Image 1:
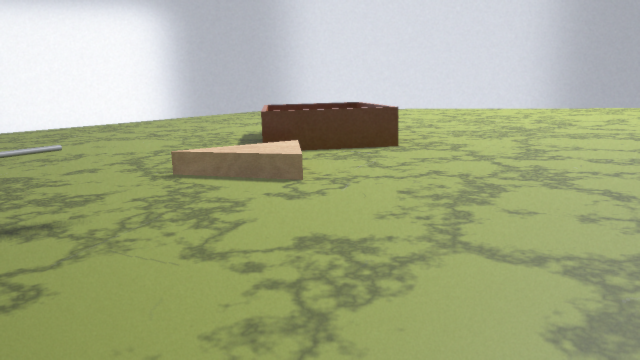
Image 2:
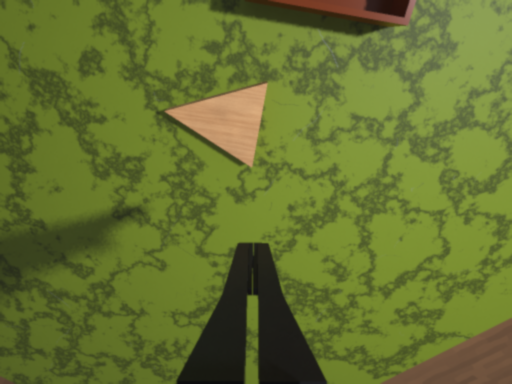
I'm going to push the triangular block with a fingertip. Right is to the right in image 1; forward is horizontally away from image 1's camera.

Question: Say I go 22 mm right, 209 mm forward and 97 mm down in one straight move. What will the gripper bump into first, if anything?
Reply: Nothing
